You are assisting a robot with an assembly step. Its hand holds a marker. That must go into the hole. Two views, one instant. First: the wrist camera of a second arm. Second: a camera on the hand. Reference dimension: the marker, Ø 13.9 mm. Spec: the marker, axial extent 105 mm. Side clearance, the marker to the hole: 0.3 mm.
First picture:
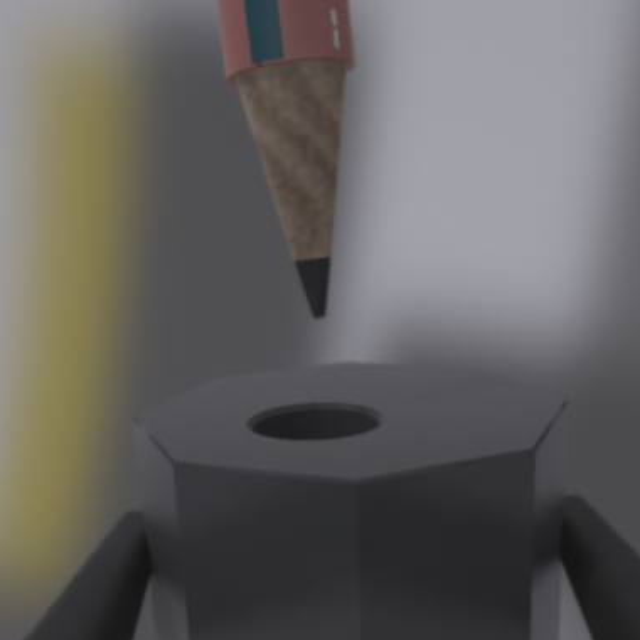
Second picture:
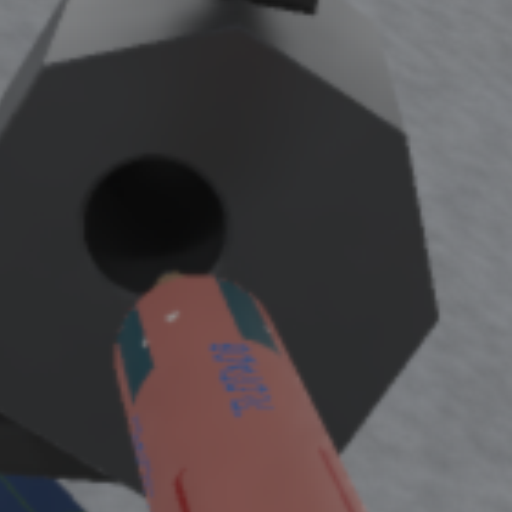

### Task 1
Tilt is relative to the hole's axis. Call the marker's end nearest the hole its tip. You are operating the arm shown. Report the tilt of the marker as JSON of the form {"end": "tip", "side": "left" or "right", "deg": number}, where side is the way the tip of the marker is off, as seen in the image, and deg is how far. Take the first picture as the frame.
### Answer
{"end": "tip", "side": "right", "deg": 4}
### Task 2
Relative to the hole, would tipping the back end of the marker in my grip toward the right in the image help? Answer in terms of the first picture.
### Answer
Yes
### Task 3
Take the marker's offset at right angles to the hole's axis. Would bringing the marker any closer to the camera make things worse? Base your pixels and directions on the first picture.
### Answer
No
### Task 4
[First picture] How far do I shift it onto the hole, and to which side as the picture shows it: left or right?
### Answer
0.9 mm to the left
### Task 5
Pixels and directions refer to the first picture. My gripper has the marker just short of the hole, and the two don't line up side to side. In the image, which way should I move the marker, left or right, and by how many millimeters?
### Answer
Left, 0.9 mm
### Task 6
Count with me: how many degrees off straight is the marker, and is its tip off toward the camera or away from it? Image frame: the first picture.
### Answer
7 degrees, toward the camera.
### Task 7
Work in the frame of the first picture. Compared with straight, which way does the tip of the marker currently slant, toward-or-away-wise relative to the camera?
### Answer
Toward the camera
